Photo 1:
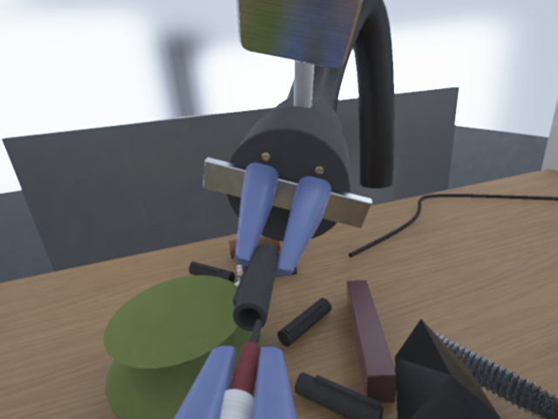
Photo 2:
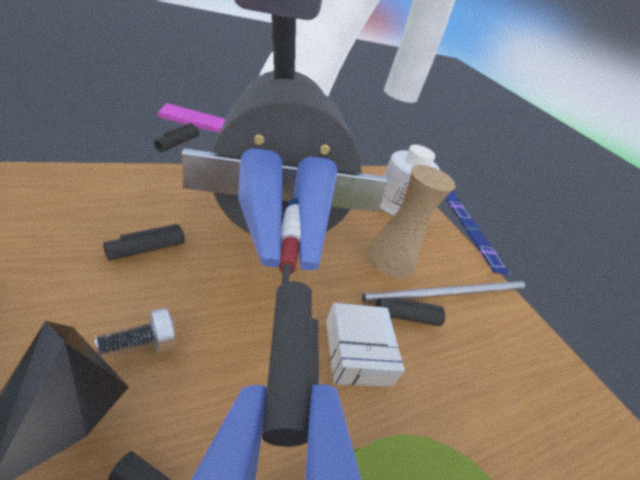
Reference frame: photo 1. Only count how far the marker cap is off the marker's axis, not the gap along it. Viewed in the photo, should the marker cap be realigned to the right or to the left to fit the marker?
Right
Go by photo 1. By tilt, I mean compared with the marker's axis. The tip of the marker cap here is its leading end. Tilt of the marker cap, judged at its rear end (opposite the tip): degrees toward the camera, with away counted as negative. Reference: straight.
-11°
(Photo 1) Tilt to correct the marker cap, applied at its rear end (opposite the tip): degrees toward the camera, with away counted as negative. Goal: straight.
11°
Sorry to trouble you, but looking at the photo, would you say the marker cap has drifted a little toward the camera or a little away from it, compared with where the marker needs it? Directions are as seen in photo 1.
away
